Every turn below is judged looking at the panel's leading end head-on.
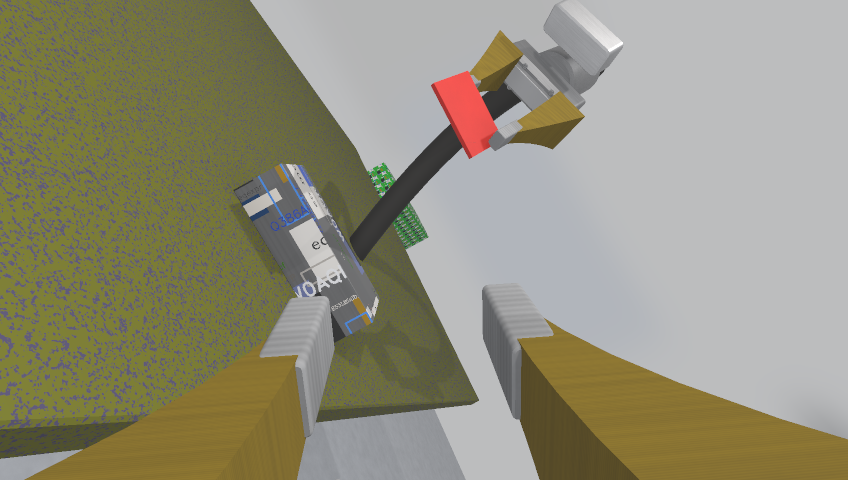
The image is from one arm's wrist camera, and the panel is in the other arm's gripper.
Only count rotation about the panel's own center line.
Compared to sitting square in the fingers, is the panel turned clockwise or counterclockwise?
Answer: clockwise
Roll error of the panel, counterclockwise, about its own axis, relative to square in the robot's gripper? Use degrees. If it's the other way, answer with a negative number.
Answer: -19
